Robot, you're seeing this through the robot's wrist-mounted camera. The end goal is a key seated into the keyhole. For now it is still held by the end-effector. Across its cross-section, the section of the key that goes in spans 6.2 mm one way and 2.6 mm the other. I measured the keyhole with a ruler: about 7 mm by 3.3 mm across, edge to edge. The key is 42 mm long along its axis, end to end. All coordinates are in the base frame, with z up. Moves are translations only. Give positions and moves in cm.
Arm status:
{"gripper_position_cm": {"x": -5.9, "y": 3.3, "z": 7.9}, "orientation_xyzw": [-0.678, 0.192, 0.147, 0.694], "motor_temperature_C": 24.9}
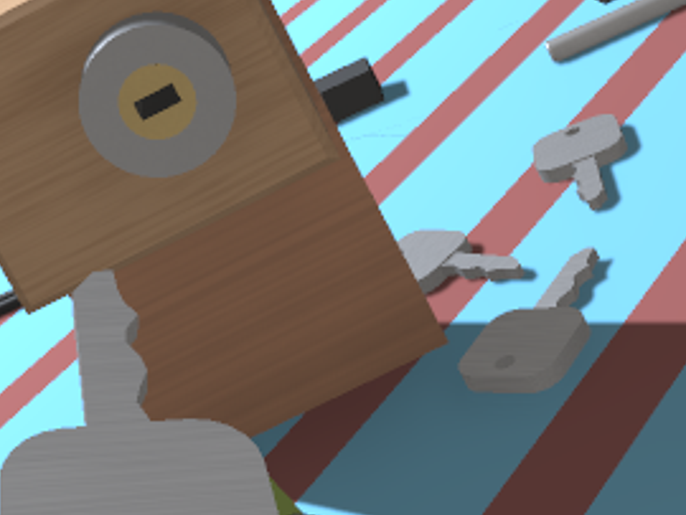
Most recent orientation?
[-0.678, 0.192, 0.147, 0.694]
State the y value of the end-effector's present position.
3.3 cm
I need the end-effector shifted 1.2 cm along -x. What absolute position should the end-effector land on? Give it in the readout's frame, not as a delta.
{"x": -7.1, "y": 3.3, "z": 7.9}
